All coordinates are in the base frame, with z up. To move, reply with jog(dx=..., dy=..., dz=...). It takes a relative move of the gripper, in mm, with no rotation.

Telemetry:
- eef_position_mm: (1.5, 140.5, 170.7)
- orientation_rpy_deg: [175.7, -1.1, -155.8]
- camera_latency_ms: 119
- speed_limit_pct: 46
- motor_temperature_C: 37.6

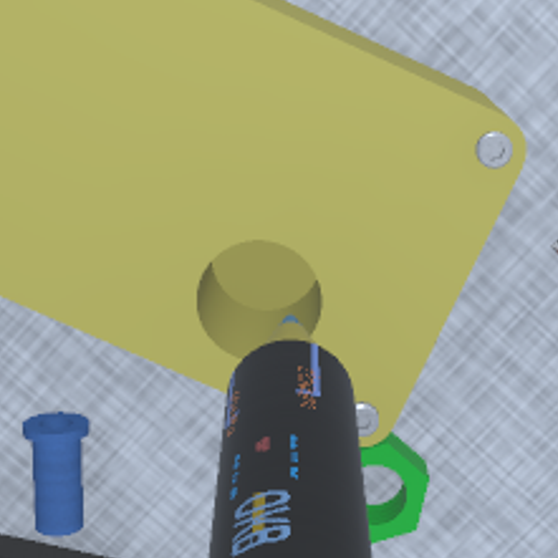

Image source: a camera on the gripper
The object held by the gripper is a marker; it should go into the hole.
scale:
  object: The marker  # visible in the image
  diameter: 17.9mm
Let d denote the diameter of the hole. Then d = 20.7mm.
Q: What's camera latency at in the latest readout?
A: 119 ms
